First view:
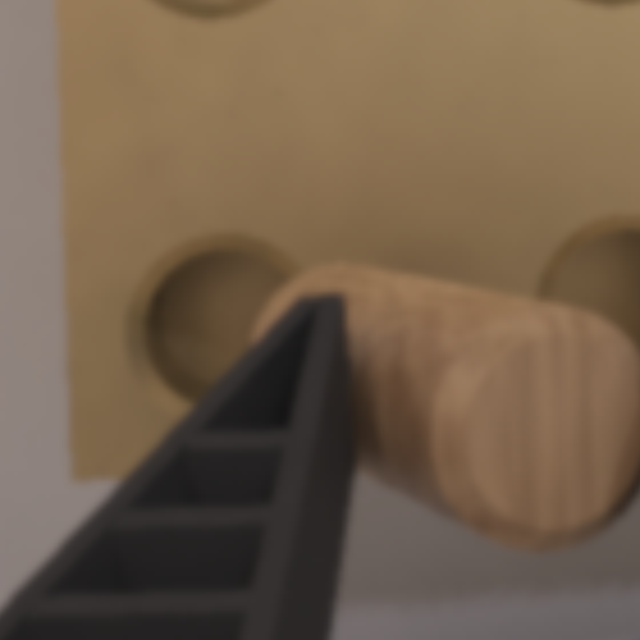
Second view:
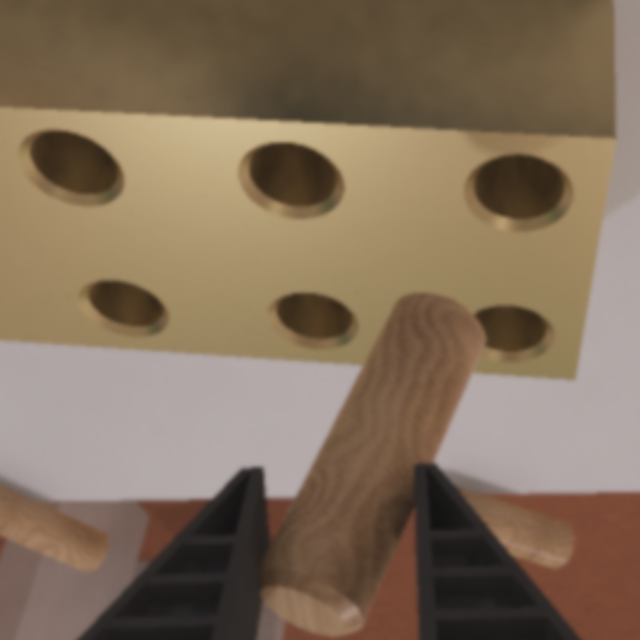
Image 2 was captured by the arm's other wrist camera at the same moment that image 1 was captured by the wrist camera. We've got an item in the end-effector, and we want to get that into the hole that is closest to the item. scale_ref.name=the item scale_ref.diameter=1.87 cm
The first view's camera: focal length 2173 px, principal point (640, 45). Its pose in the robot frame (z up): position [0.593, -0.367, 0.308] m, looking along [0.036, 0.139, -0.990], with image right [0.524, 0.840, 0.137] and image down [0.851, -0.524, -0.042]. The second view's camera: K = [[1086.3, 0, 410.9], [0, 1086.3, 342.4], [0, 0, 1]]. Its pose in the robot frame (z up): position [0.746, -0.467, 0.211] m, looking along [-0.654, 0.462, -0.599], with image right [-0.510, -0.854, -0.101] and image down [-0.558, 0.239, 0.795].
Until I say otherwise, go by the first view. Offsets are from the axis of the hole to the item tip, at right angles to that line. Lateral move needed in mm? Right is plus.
-12.9 mm
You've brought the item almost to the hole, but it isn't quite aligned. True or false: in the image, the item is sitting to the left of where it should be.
False
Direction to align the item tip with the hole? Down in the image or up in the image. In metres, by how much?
0.0004 m down
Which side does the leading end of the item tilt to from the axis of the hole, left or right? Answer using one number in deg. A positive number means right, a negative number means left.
-15
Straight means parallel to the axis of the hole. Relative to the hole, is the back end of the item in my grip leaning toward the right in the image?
Yes
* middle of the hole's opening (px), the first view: (224, 330)
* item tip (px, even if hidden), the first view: (336, 354)
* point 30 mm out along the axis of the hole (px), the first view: (209, 356)
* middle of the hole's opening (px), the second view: (518, 194)
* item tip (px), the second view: (441, 319)
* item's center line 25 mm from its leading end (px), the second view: (392, 423)
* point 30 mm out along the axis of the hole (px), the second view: (511, 306)
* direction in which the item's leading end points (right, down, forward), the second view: [0.36, -0.74, 0.57]
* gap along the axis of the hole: 0.0343 m
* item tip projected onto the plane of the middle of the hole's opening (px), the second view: (455, 190)
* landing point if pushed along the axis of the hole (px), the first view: (336, 325)
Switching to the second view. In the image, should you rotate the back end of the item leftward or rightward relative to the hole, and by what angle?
Rightward, 15°
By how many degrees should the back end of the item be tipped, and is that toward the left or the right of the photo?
15°, toward the right.
